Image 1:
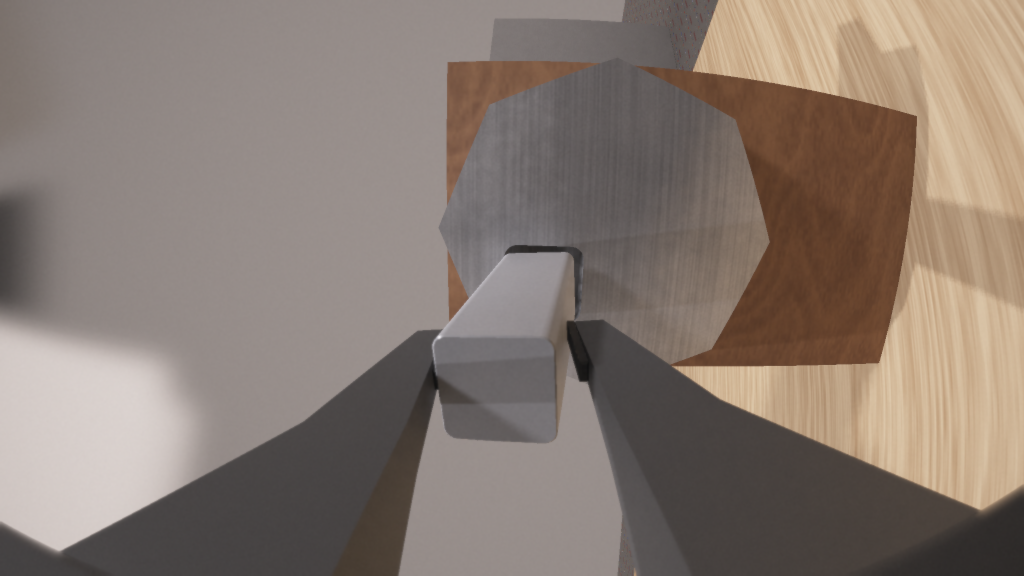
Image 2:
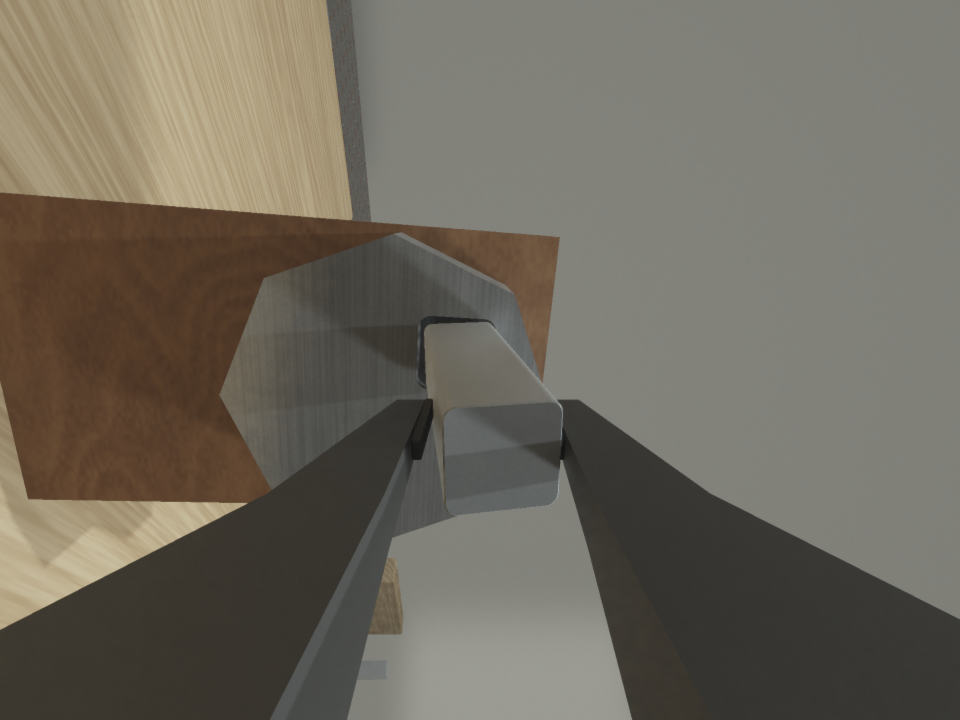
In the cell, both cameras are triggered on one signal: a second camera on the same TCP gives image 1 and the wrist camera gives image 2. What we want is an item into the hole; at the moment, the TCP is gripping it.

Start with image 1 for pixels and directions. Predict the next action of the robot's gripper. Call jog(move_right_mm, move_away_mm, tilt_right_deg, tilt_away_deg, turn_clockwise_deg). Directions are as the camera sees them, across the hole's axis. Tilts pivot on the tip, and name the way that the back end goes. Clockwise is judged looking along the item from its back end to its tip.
jog(1.1, -0.3, 5, 0, 4)

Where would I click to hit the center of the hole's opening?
(543,284)

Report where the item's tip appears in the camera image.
(539,287)

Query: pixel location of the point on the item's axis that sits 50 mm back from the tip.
(509,358)

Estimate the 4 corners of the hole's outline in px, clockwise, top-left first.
(504,244), (584,247), (579,322), (503,319)

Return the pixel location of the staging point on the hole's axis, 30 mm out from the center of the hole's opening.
(541,319)

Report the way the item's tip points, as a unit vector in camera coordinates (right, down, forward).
[0.18, -0.28, 0.94]

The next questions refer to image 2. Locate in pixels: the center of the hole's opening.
(455,354)

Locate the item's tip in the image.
(459,356)

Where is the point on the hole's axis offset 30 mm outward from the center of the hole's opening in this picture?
(458,388)

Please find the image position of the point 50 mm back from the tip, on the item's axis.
(489,426)

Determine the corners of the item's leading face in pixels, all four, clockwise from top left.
(423,324), (493,321), (492,386), (426,390)

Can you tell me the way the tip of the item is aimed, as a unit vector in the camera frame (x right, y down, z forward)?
[-0.17, -0.29, 0.94]

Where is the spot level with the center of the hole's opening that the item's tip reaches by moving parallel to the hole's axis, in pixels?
(459,354)

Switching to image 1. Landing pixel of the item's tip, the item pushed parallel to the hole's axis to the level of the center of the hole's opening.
(539,285)

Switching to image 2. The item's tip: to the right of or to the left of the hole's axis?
right

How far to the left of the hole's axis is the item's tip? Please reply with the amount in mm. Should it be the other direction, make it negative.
-1.1
